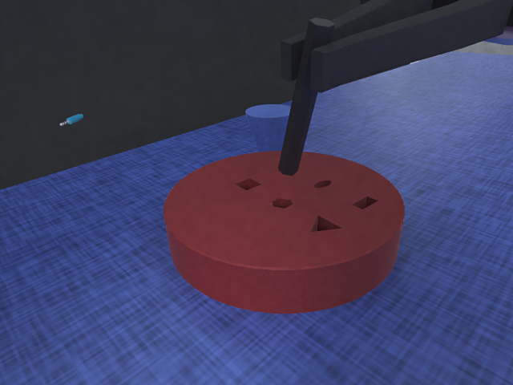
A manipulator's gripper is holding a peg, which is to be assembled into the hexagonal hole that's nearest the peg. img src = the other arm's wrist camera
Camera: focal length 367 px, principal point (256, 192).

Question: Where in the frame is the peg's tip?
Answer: (287, 170)
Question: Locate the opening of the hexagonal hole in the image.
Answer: (281, 202)
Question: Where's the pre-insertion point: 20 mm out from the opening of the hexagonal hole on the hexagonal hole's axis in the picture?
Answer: (281, 169)
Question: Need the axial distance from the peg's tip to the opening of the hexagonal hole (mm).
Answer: 20.7 mm
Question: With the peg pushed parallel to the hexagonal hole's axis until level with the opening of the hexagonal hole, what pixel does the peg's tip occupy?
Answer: (287, 204)
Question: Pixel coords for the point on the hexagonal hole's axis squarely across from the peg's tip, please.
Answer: (281, 168)
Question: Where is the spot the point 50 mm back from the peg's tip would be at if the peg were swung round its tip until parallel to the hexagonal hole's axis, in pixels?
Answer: (288, 71)
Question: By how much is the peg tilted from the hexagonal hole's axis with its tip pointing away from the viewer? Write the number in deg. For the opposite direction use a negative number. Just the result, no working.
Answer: 13.8
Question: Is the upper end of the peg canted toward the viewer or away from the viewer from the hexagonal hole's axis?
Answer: toward
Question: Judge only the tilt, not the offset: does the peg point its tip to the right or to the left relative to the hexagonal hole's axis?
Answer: left
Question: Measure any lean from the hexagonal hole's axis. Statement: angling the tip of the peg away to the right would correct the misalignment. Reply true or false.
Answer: true
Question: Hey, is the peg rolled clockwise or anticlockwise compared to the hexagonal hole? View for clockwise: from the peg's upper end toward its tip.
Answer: anticlockwise
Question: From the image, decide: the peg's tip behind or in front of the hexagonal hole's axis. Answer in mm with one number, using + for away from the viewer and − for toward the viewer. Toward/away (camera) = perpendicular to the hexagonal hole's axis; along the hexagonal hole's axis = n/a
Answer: -1.8
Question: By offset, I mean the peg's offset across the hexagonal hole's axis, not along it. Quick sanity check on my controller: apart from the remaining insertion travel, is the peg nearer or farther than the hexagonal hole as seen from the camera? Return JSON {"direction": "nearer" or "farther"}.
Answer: {"direction": "nearer"}
